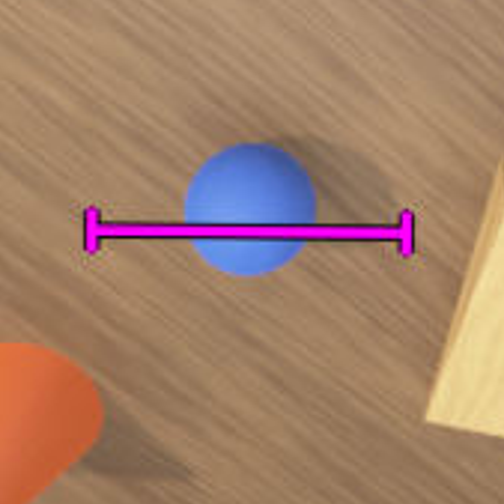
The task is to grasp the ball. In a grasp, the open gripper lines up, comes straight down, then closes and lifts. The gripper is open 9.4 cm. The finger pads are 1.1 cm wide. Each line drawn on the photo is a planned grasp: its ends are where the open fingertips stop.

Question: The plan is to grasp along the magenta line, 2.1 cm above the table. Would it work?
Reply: Yes
